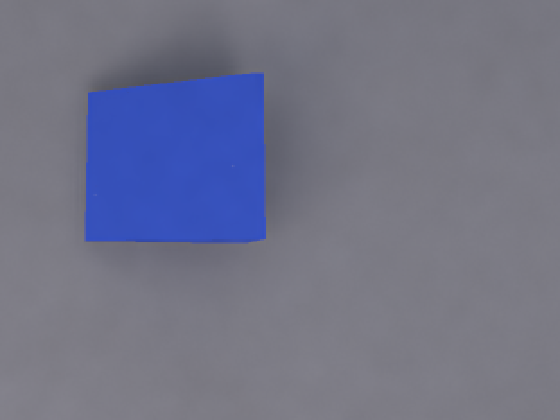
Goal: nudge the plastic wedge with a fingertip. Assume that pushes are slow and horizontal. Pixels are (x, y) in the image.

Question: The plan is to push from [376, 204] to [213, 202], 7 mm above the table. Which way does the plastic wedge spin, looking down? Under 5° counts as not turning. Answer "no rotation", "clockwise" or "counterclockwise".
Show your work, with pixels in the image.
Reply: In the image, it goes mostly left.
The center of mass is at [189, 163].
The push's line passes below the center of mass.
Pushing left, below the center of mass, turns it clockwise.
Answer: clockwise
